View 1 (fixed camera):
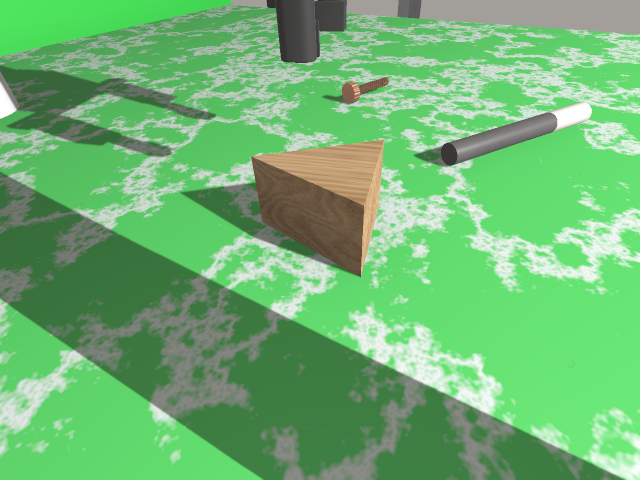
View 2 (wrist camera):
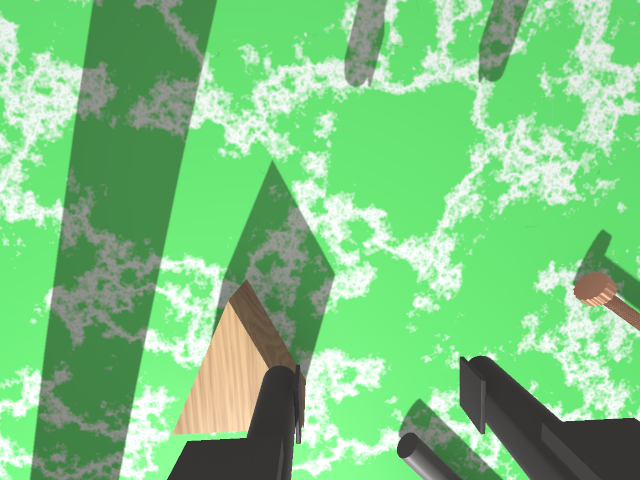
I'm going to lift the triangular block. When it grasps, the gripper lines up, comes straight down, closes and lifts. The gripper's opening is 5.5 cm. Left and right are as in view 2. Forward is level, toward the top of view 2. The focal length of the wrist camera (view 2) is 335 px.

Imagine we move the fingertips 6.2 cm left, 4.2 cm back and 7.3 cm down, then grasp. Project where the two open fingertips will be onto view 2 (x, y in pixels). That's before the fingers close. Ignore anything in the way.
(198, 388) and (294, 383)

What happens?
A finger hits the triangular block on the way in.

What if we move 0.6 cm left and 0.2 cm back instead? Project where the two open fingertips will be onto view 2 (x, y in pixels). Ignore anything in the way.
(285, 393) and (442, 385)

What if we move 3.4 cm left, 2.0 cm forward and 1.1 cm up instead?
(189, 348) and (368, 340)

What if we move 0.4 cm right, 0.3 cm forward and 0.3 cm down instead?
(313, 376) and (467, 368)

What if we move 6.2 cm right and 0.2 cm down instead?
(476, 383) and (628, 375)

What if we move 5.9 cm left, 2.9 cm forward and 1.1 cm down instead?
(140, 299) and (291, 292)

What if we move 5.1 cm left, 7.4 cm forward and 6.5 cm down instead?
(205, 183) and (313, 178)

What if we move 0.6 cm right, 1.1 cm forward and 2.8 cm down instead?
(317, 326) and (446, 320)

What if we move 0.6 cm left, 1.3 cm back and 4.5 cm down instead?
(293, 362) and (406, 357)
